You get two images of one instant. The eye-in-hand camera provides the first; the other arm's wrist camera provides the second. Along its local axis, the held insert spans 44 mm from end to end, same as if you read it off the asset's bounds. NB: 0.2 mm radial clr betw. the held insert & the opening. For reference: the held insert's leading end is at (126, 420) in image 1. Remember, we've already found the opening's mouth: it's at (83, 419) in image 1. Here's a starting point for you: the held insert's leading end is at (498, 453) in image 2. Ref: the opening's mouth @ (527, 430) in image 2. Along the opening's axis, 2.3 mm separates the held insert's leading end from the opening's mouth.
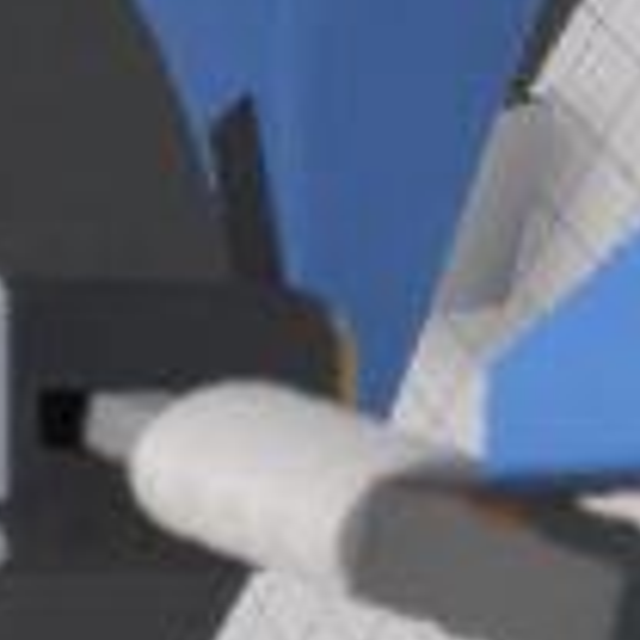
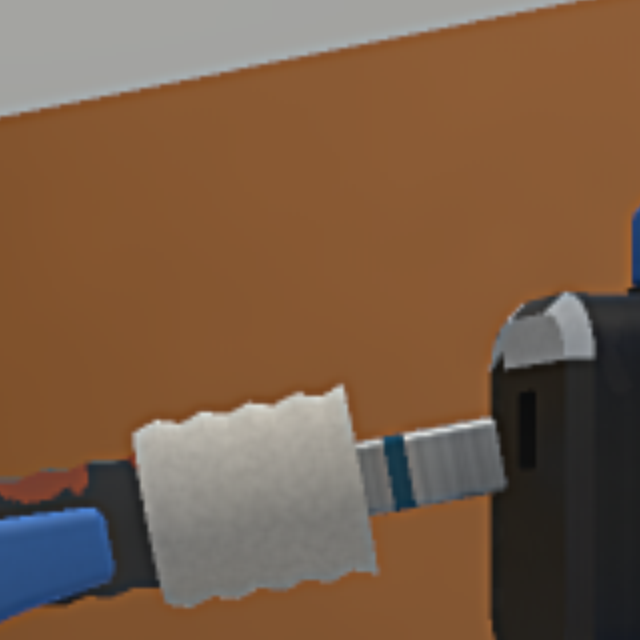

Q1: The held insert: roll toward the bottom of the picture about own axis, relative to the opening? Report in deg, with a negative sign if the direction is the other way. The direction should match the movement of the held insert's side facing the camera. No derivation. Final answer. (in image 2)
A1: +2
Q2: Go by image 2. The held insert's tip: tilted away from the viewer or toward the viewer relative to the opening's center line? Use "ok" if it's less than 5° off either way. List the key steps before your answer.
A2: If it were straight, the held insert would be seen about 69° from end-on
It's seen about 84° from end-on
Its rear end leans 84 - 69 = 15° away from the viewer, so its tip points toward the viewer
Answer: toward
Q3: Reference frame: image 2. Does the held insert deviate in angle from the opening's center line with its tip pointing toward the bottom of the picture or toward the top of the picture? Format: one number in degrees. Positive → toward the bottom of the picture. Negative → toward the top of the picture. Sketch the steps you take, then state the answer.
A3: Tip at (498, 453)
20 mm back along its center line: (238, 502)
If it were straight, that would be at (241, 452)
The difference has a component of 50.7 px toward the bottom of the picture
At about 13.25 px/mm, that's 50.7 / 13.25 = 3.8 mm
Its rear end leans asin(3.8 / 20) = 11° that way, so its tip points toward the top of the picture
Answer: -11
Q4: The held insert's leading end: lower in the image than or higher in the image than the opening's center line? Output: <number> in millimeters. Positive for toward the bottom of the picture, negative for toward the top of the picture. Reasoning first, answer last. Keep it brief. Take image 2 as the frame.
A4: Tip at (498, 453), opening at (527, 430)
Gap along the axis ≈ 2.3 mm
Pushed straight in, it lands at (526, 453)
Its miss has a component of 23.1 px toward the bottom of the picture
Scale that way ≈ 13.15 px/mm
Offset = 23.1 / 13.15 = 1.8 mm
Answer: +1.8
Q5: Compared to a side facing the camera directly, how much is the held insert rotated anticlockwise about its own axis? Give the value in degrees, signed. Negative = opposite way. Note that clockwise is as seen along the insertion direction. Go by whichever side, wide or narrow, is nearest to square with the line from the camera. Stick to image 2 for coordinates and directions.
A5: -3
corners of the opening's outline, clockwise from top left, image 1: (37, 386), (128, 388), (128, 451), (37, 450)
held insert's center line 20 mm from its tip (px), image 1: (348, 503)
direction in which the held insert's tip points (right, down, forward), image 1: [-0.46, -0.29, 0.84]
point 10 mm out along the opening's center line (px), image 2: (401, 430)
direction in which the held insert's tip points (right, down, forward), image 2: [0.98, -0.18, -0.09]
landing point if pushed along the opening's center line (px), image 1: (109, 422)
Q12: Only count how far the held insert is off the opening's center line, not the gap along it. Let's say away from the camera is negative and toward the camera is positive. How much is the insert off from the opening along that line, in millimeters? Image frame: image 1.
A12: -1.7 mm
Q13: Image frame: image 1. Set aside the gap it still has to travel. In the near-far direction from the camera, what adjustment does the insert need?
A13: Move it nearer the camera.
